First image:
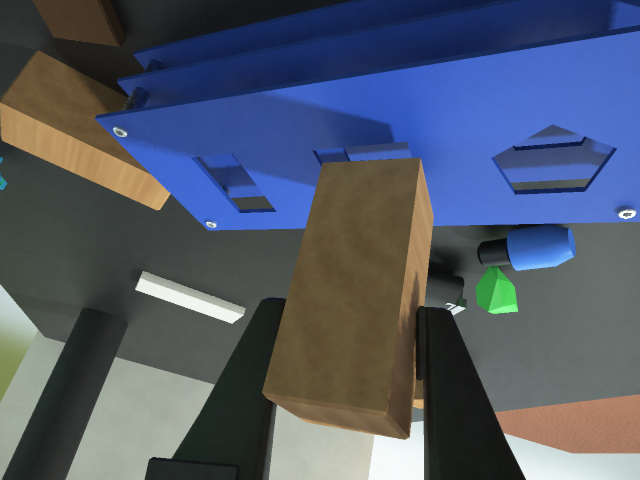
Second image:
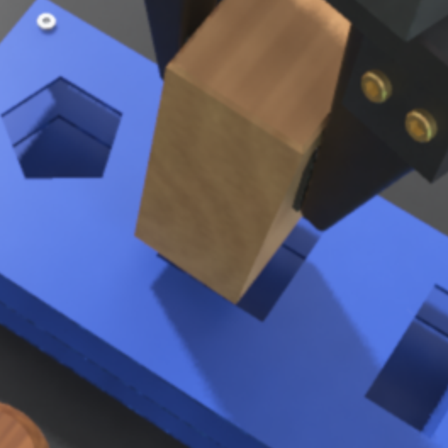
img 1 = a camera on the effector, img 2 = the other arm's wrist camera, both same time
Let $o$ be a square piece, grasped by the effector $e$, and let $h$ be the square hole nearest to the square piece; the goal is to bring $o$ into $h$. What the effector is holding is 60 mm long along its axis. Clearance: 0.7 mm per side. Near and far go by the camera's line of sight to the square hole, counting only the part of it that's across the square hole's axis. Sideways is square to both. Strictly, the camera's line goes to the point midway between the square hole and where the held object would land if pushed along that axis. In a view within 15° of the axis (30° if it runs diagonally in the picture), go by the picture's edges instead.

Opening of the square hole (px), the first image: (371, 177)
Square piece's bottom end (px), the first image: (380, 188)
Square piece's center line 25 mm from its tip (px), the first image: (365, 271)
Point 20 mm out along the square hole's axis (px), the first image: (359, 236)
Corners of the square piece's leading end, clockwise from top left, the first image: (326, 162), (418, 157), (430, 213), (350, 213)
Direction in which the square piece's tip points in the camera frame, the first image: [0.21, -0.85, 0.48]
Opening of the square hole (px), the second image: (241, 241)
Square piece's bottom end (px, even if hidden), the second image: (218, 227)
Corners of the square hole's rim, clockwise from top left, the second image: (221, 164), (327, 228), (262, 322), (155, 255)
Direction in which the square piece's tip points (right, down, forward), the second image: [-0.02, 0.30, 0.95]
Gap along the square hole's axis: 7.2 mm
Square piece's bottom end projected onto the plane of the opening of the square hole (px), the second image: (212, 242)
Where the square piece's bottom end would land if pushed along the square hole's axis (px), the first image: (384, 167)

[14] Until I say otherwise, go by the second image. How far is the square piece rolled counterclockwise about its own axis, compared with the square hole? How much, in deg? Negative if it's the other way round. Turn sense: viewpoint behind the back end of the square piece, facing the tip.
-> -2

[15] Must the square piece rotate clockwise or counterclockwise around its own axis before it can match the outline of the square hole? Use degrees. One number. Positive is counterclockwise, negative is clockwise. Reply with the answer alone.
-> 2

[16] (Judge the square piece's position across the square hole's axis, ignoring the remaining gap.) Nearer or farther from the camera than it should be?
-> nearer

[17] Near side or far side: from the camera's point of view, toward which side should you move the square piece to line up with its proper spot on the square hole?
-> Far side

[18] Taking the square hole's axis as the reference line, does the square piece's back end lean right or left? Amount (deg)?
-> 0°

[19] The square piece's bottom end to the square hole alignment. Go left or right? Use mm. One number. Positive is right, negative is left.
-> 5.7

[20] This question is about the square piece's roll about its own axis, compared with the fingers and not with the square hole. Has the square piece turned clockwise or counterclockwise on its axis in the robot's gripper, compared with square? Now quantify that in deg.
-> 16° counterclockwise

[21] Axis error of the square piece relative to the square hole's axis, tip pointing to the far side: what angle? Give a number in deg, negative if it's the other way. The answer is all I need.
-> 0
